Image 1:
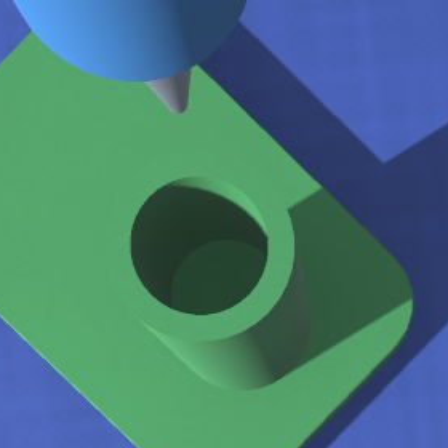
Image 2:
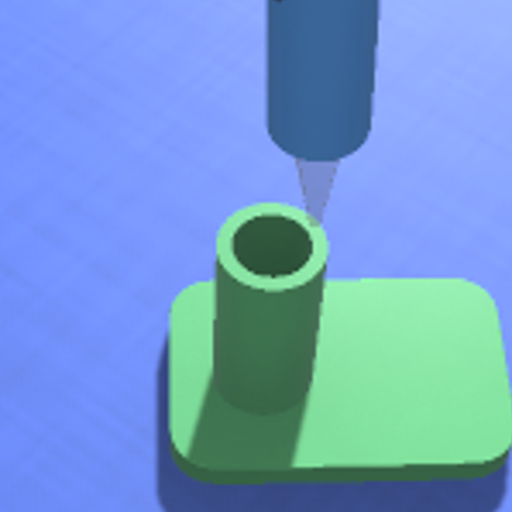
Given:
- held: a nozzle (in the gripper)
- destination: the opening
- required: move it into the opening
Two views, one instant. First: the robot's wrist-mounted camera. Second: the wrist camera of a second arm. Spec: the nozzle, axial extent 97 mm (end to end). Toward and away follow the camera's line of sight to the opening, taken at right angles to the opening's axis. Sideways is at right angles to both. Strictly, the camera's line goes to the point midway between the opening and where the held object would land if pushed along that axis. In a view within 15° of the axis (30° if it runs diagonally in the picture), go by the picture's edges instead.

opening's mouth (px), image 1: [199, 245]
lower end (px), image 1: [177, 103]
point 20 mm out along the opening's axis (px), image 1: [167, 188]
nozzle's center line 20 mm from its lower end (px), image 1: [145, 5]
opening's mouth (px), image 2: [272, 245]
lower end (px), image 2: [314, 223]
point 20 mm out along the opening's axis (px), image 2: [277, 176]
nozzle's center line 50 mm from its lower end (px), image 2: [322, 25]
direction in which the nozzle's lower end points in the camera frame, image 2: [0.05, 0.68, 0.73]
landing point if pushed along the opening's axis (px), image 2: [309, 274]
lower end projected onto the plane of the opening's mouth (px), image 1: [200, 157]

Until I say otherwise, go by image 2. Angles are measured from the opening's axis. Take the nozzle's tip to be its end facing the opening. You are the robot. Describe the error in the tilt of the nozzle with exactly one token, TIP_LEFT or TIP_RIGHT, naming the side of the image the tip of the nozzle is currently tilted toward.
TIP_RIGHT

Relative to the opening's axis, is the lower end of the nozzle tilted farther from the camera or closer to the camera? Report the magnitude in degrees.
farther, 1°

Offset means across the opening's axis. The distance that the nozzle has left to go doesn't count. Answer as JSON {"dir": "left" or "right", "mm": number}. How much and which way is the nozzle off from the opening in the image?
{"dir": "right", "mm": 8}

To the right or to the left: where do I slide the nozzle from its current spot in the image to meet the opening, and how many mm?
To the left, 8 mm

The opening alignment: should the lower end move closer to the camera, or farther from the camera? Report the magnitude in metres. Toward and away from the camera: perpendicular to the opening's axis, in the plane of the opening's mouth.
farther, 0.006 m
